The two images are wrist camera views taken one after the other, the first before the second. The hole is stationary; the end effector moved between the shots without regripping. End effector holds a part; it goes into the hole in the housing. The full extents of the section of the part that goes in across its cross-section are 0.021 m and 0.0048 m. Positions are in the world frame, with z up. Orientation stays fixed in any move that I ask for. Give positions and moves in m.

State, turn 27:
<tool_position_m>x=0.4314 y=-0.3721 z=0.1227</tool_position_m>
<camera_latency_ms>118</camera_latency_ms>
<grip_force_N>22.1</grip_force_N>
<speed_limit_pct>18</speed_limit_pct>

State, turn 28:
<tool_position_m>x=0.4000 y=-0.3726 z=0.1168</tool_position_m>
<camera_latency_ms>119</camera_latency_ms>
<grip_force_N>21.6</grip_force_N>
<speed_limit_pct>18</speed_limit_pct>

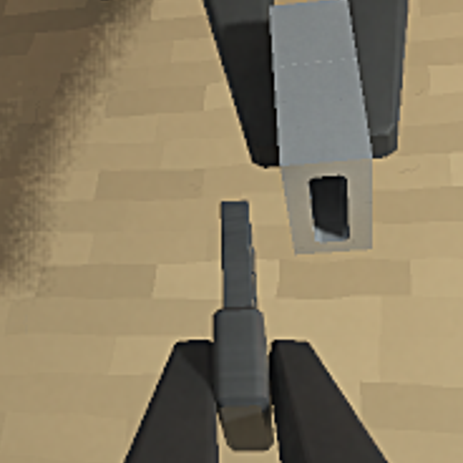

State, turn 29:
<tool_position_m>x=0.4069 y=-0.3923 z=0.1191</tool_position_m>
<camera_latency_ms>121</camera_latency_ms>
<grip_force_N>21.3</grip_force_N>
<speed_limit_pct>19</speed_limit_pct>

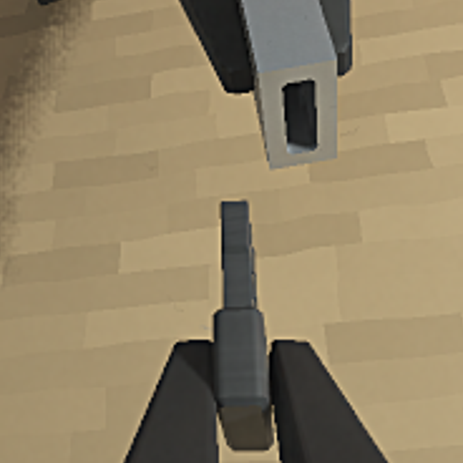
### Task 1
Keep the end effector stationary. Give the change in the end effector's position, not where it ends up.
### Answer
x=0.0000 y=0.0000 z=0.0000
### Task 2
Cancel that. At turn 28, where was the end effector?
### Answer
x=0.4000 y=-0.3726 z=0.1168
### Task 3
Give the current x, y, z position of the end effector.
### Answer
x=0.4069 y=-0.3923 z=0.1191
